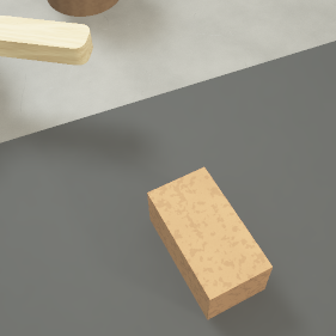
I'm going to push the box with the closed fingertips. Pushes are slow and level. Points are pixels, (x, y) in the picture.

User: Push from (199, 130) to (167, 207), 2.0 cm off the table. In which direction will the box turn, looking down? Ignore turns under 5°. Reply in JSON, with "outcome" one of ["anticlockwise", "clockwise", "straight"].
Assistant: {"outcome": "anticlockwise"}
